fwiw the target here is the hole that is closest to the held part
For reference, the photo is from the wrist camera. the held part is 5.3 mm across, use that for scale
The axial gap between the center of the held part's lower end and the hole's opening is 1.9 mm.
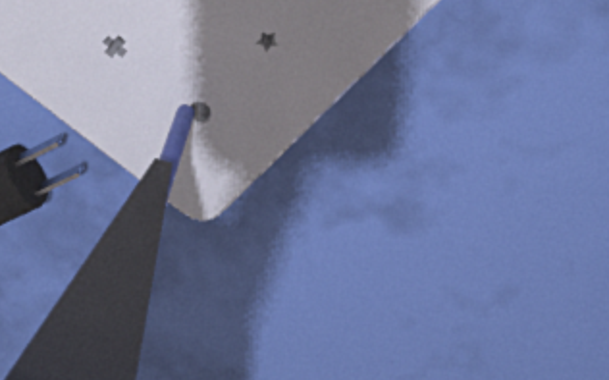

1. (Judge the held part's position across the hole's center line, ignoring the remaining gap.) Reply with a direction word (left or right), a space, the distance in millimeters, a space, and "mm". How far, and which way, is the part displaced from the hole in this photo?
left 4 mm
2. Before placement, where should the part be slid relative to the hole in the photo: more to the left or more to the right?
It should be slid more to the right.
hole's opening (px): [199, 113]
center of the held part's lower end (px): [185, 112]
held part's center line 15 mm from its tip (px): [176, 139]
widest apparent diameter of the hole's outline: 22 px
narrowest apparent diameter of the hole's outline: 19 px
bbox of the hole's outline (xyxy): [188, 103, 209, 122]
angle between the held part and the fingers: 0 degrees
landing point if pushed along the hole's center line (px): [186, 109]
